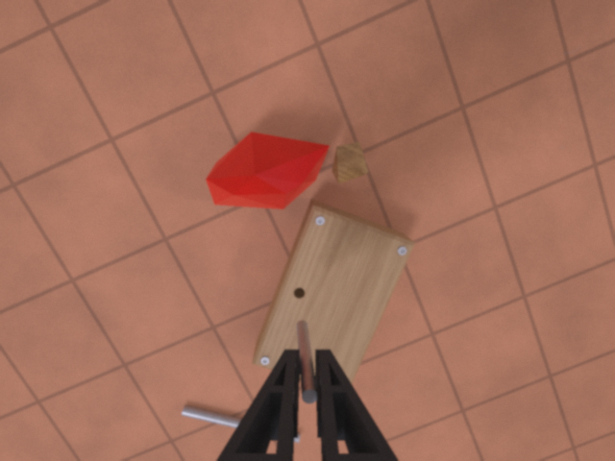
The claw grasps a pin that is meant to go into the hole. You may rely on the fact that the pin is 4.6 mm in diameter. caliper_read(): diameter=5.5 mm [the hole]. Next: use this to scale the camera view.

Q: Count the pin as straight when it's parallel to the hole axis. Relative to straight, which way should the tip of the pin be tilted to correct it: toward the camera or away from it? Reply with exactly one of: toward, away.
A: toward
